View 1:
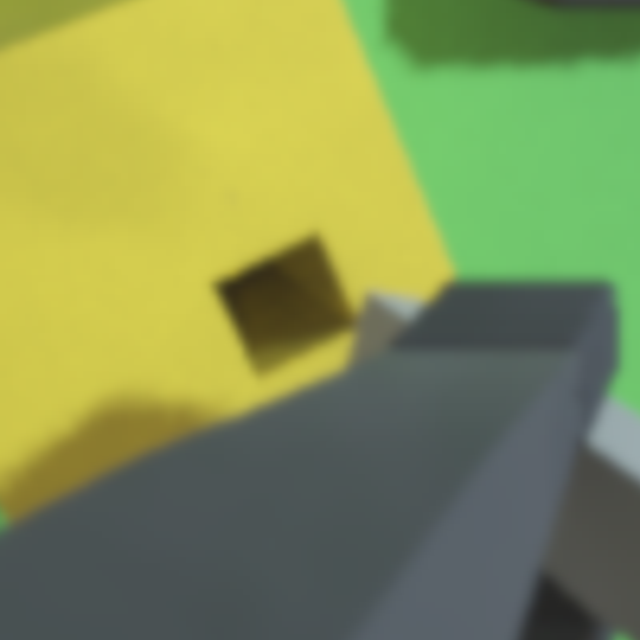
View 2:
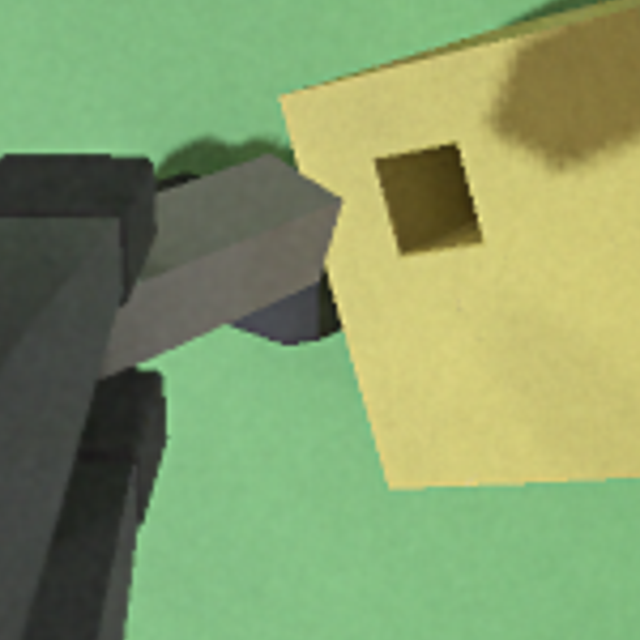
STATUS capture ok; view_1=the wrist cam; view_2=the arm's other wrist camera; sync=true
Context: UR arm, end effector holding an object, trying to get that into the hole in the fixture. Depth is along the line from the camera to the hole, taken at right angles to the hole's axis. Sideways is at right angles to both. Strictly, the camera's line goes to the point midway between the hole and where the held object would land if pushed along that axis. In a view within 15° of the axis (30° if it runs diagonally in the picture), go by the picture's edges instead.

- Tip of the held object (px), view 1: (402, 349)
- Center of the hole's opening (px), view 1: (286, 306)
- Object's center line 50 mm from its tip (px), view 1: (627, 512)
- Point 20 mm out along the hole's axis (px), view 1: (347, 355)
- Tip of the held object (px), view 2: (294, 217)
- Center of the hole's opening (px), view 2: (428, 200)
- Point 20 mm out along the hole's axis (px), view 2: (326, 246)
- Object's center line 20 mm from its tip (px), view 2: (173, 266)
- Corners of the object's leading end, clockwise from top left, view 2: (270, 153), (343, 199), (319, 281), (248, 234)
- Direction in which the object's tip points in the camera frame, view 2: [0.57, -0.19, 0.80]
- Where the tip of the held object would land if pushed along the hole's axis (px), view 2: (383, 180)
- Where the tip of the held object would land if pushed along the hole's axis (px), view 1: (346, 308)
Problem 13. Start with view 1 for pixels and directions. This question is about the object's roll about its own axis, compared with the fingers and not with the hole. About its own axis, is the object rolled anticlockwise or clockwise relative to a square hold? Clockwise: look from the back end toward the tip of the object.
Clockwise
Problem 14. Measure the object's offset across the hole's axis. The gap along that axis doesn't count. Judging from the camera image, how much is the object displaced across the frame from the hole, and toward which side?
6.4 mm toward the right
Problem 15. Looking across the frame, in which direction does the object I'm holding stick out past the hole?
To the right.
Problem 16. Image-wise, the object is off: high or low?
Low
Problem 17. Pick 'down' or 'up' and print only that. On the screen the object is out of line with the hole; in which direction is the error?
down
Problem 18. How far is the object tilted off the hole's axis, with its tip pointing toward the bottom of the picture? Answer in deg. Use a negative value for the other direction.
0.0
